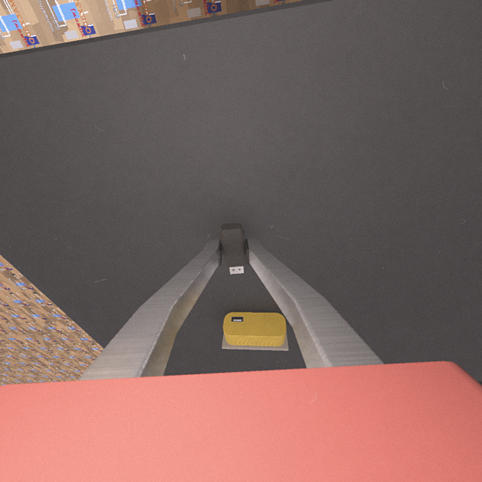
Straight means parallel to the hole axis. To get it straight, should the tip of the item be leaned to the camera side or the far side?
Lean it 6° to the camera side.

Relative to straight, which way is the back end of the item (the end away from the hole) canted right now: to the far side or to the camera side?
Camera side

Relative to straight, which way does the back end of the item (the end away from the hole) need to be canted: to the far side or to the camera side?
Far side

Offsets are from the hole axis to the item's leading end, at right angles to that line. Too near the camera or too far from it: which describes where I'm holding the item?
Too near the camera.

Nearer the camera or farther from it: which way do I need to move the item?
Farther from it.

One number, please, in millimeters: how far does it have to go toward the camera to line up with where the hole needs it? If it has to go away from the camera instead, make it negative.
-4.7 mm

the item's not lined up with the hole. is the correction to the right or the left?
to the left

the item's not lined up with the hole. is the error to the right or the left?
to the right

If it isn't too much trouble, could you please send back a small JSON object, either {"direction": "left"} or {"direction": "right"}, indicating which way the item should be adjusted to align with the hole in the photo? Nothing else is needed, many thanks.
{"direction": "left"}
